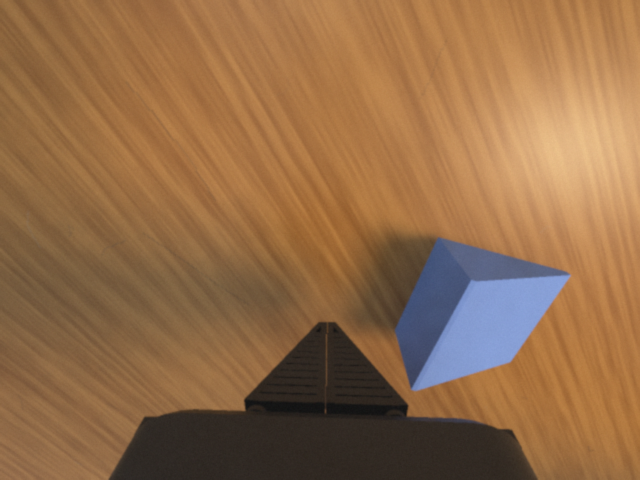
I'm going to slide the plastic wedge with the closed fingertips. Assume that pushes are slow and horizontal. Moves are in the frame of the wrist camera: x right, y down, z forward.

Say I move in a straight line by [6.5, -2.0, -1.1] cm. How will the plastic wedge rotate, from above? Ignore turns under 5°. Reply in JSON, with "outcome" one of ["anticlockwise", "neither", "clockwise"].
{"outcome": "clockwise"}

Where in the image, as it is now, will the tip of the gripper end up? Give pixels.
[497, 290]

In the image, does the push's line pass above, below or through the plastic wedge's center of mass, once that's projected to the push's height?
Above it
